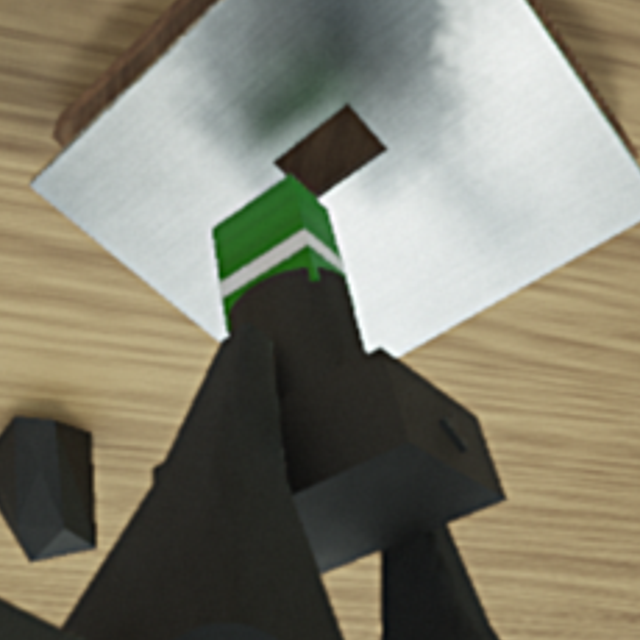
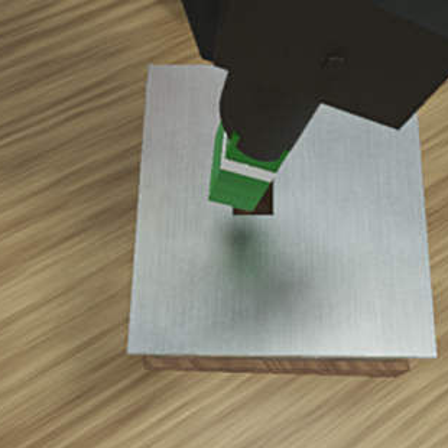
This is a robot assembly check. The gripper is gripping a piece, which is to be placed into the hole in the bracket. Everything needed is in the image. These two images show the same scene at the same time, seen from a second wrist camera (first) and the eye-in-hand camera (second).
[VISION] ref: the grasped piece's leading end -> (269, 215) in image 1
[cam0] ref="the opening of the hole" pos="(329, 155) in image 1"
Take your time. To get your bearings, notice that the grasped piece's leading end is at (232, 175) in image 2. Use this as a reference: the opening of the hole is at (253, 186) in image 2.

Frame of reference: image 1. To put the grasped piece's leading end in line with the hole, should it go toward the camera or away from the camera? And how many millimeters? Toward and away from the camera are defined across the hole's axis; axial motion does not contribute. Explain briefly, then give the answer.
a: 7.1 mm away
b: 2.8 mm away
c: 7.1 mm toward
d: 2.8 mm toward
Image 1: tip at (269, 215), hole at (329, 155)
Image 2: tip at (232, 175), hole at (253, 186)
Let g be the gap along the axis, d the offset away from image 1's camera, and s the offset to the right in image 1
s ≈ -10.8 mm
In image 1 it looks 11.0 mm out along the axis: 0.48 g + 0.88 d + 0.06 s = 11.0
In image 2 it looks 2.4 mm out along the axis: 0.55 g - 0.58 d + 0.6 s = 2.4
Solving: g = 19.1 mm, d = 2.8 mm
So: d
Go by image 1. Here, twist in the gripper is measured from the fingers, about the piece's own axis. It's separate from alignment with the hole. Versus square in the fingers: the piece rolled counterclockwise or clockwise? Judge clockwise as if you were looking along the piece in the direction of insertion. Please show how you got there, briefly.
Across its tip, its midline runs from (232, 240) to (307, 190)
Square in the fingers, that would run from (235, 241) to (305, 188)
So it's rolled about 5° clockwise
So: Clockwise
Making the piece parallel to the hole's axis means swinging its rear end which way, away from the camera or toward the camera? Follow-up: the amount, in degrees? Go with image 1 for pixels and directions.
Toward, 12 deg
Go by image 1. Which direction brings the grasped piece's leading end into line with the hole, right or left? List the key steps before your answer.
Tip at (269, 215), hole at (329, 155)
Gap along the axis ≈ 19.3 mm
Pushed straight in, it lands at (275, 164)
Its miss has a component of 52.9 px left
Scale that way ≈ 4.91 px/mm
Offset = 52.9 / 4.91 = 10.8 mm
So: Right
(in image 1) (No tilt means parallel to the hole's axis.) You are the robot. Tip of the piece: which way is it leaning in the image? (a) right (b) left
b
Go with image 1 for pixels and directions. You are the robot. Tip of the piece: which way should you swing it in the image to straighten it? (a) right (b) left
a
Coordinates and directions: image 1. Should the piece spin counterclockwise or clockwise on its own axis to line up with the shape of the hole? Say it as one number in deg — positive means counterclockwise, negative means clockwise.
+4
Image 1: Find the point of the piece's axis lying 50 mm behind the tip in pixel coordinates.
(320, 458)
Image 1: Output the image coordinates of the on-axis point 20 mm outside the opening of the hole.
(328, 209)
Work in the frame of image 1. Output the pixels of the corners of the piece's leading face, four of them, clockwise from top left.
(213, 225), (289, 173), (325, 205), (251, 253)
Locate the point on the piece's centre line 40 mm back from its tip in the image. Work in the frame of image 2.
(297, 34)
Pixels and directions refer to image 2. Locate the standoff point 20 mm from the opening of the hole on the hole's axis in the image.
(254, 142)
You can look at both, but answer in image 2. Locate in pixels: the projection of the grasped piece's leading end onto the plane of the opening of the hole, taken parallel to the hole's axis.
(234, 214)
